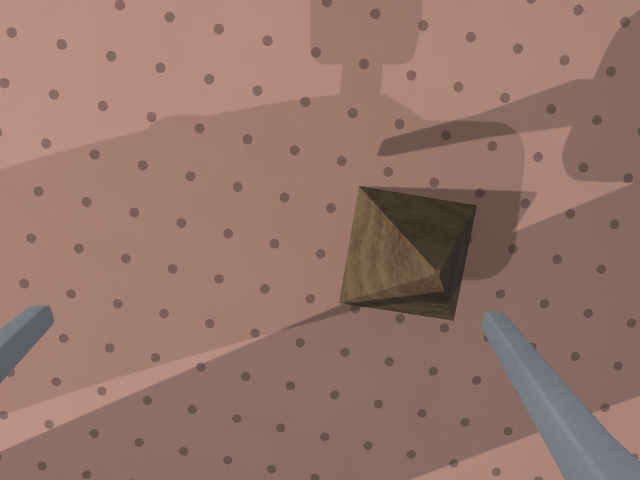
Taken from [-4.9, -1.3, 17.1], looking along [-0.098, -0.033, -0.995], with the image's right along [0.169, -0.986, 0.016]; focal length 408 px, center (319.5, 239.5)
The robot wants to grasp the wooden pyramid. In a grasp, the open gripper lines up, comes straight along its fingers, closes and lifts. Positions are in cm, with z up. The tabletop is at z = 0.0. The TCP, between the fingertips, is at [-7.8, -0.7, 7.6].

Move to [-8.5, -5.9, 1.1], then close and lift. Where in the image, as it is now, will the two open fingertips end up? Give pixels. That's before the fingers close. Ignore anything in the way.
[284, 305] and [537, 308]

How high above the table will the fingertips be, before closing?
1.1 cm

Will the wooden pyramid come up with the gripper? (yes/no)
no
